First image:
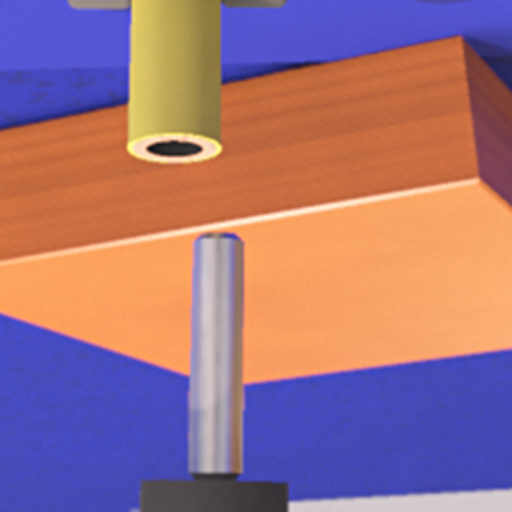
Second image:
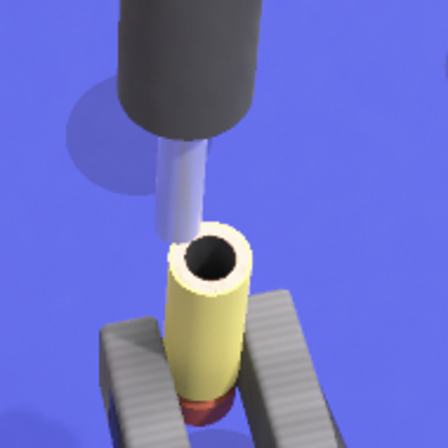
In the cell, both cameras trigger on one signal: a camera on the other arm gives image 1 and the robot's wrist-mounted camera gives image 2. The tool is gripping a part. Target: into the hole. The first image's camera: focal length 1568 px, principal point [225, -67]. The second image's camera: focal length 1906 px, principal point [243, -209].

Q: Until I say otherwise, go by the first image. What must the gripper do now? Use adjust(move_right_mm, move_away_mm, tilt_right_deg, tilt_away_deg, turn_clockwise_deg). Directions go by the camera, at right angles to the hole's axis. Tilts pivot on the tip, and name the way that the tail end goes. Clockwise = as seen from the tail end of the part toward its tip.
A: adjust(-3.5, 1.0, 1, -5, 0)
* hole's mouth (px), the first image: [174, 148]
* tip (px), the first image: [219, 234]
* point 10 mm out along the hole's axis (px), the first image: [173, 273]
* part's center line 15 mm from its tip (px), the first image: [215, 438]
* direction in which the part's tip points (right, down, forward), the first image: [0.02, -0.94, 0.35]
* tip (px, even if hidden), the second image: [177, 229]
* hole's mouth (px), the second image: [210, 258]
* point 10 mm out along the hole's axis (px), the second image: [216, 195]
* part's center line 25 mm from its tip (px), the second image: [189, 26]
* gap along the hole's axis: 7.2 mm
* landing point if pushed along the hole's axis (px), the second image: [174, 274]
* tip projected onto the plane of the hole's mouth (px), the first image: [218, 144]
